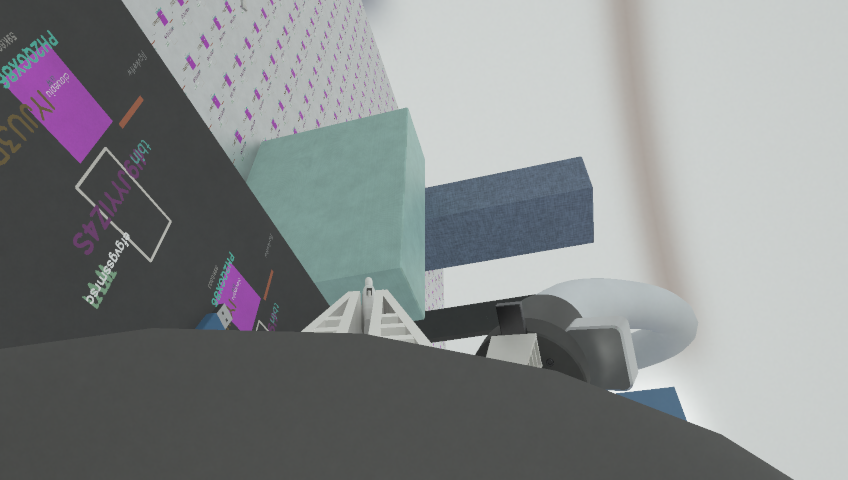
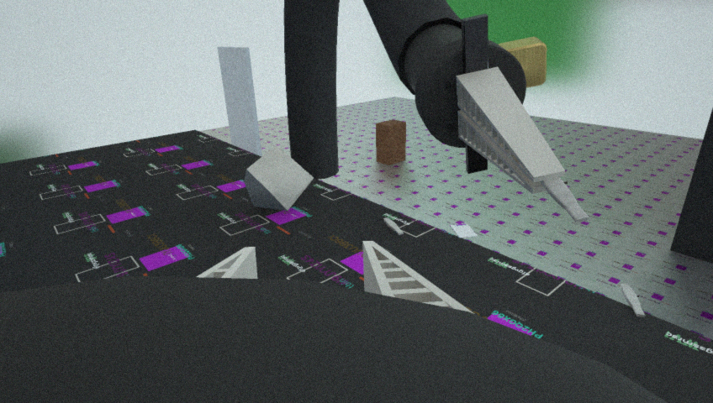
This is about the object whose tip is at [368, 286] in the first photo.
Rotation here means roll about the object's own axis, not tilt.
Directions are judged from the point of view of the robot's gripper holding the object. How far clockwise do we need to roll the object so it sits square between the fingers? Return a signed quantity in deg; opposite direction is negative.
-5
